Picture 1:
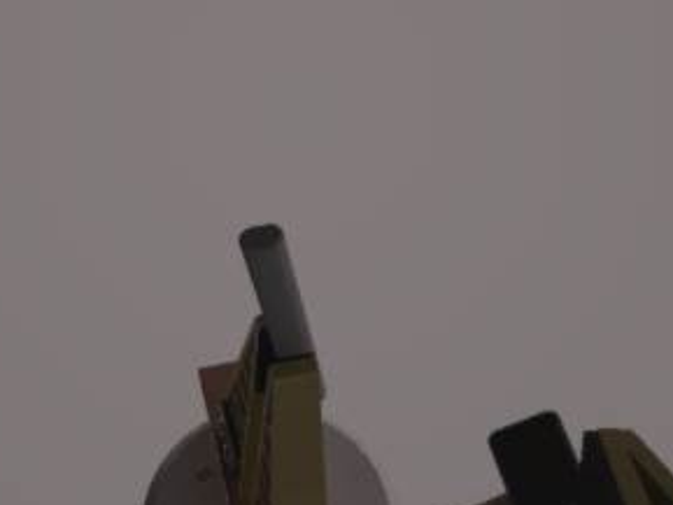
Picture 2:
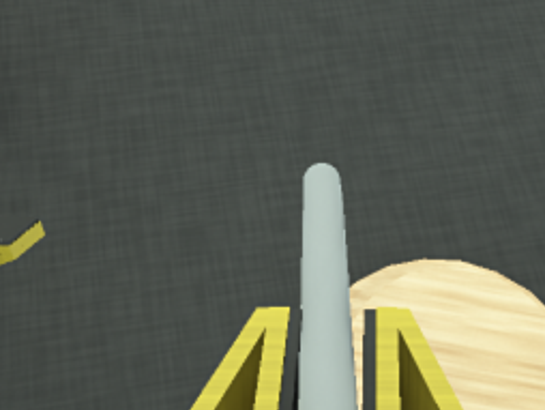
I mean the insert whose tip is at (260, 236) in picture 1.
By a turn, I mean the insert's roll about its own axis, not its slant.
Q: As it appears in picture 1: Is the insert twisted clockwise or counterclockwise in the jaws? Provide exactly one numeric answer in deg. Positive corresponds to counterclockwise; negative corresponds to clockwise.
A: -8
